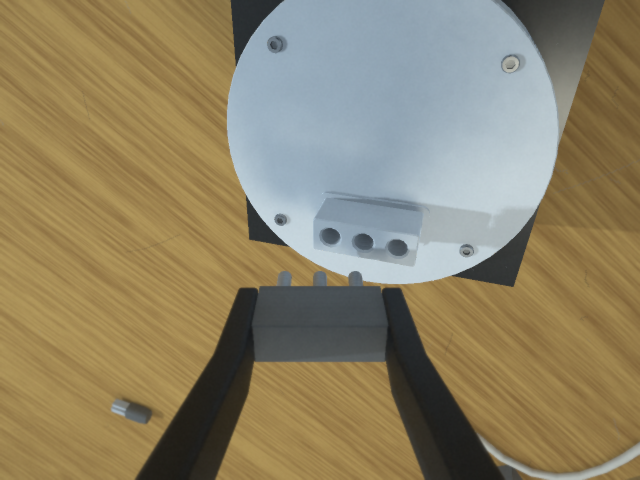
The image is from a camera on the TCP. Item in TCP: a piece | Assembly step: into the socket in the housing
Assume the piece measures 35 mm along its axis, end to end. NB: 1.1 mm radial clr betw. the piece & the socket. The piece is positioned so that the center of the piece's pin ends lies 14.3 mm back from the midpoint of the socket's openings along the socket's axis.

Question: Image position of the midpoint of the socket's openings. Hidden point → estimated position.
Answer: (363, 243)
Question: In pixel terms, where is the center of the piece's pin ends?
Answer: (320, 276)
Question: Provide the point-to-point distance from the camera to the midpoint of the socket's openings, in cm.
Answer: 16.7 cm
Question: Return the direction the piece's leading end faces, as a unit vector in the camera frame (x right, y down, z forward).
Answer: [0.00, -0.47, 0.88]
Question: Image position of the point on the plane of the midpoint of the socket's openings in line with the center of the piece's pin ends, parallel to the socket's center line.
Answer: (330, 253)
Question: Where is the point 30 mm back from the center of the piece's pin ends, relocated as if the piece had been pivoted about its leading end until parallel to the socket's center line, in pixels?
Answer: (291, 337)
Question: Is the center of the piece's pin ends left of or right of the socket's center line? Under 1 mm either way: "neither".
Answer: left
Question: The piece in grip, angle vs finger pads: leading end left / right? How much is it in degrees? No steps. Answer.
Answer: 0°
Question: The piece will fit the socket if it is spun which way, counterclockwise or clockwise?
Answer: clockwise
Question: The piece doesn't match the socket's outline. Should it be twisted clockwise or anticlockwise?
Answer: clockwise
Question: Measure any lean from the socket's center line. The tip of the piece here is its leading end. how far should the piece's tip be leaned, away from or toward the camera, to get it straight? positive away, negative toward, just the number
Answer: -10°
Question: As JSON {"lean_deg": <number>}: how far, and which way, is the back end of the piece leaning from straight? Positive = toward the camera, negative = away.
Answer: {"lean_deg": 10}
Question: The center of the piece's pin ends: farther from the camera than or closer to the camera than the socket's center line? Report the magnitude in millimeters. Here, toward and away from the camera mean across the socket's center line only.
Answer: farther, 10 mm
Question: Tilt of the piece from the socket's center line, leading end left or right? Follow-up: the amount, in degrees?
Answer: left, 14°
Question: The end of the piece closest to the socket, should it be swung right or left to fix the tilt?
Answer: It should be swung right.
